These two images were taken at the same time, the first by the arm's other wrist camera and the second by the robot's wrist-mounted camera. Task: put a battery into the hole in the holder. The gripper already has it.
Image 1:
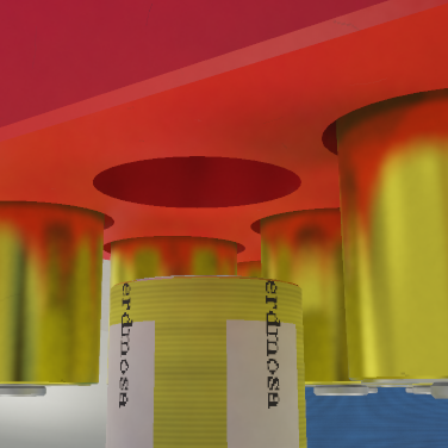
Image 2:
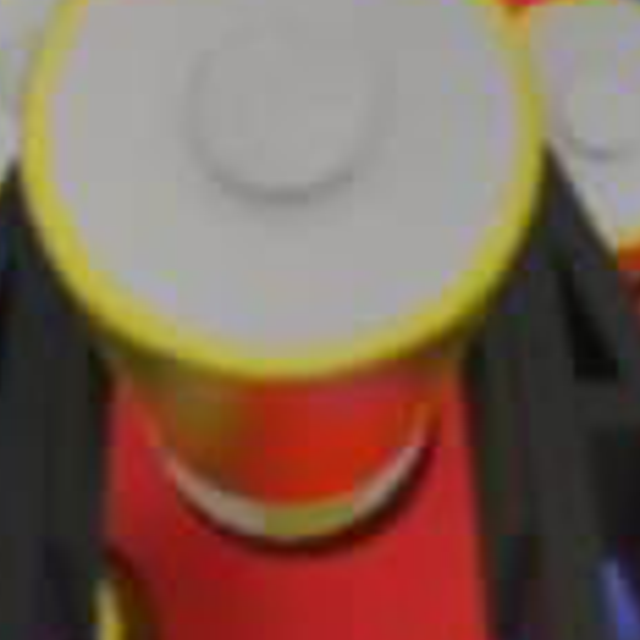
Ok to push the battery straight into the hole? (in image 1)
Yes. It's lined up and straight, so push it straight in.
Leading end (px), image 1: (206, 286)
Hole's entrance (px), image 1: (197, 185)
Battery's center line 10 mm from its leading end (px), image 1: (206, 380)
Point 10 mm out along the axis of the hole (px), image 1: (197, 272)
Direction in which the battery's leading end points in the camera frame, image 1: [0.00, -0.96, 0.27]
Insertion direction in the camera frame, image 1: [0.00, -0.96, 0.27]
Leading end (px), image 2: (287, 405)
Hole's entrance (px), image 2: (299, 422)
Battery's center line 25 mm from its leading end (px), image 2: (285, 343)
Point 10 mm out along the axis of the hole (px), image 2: (299, 403)
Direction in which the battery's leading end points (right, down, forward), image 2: [0.03, 0.41, 0.91]
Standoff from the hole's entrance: 11.7 mm
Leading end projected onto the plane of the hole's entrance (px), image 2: (288, 427)
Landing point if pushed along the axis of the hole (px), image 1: (205, 184)
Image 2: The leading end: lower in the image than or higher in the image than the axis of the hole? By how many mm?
0.5 mm lower
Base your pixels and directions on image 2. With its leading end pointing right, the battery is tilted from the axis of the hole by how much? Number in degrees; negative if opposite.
0
